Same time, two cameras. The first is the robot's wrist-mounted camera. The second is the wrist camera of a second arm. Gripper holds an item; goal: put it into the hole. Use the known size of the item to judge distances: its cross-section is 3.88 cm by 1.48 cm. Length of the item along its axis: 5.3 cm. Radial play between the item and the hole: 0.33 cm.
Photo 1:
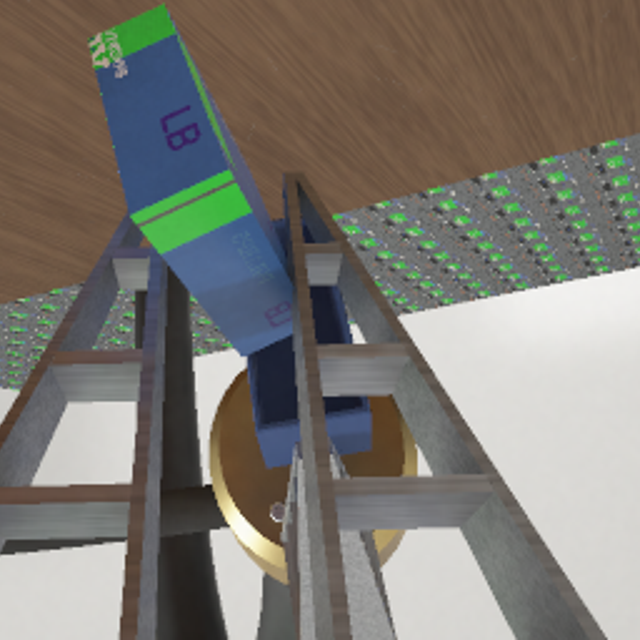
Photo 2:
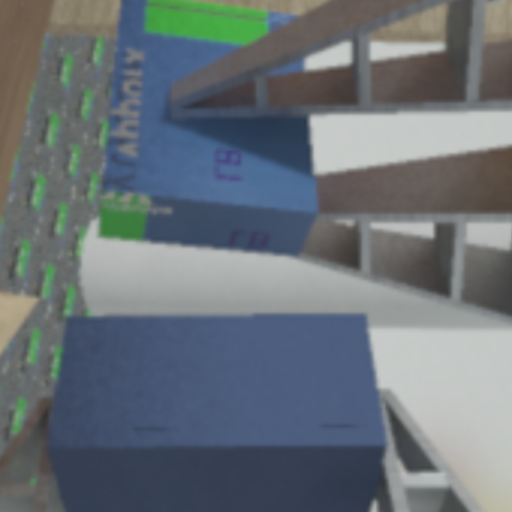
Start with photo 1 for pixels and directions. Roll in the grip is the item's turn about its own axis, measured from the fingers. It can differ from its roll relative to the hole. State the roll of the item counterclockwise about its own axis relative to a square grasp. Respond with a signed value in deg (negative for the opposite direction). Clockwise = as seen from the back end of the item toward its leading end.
+17
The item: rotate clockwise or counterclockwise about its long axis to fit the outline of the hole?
clockwise
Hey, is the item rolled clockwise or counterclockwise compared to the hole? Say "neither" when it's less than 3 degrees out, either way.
counterclockwise
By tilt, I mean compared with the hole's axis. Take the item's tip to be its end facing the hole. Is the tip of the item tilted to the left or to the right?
The tip is tilted to the right.
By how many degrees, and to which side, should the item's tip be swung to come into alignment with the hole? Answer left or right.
10 degrees, left
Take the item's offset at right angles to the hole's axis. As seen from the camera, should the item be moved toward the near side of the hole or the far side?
near
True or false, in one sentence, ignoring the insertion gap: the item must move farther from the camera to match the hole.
False, it must not move farther from the camera.
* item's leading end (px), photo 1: (245,253)
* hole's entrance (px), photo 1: (292,309)
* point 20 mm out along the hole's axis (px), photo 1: (285,266)
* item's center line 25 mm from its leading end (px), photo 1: (206,189)
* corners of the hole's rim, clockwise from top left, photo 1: (233,230), (317,215), (363,406), (260,425)
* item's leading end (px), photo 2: (205,225)
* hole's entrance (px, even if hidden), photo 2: (217,357)
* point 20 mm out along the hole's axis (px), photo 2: (216,271)
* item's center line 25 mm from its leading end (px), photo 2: (206,124)
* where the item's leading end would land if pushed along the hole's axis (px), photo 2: (204,329)
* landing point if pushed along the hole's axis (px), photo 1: (257,307)
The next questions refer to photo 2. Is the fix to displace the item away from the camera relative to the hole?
Yes
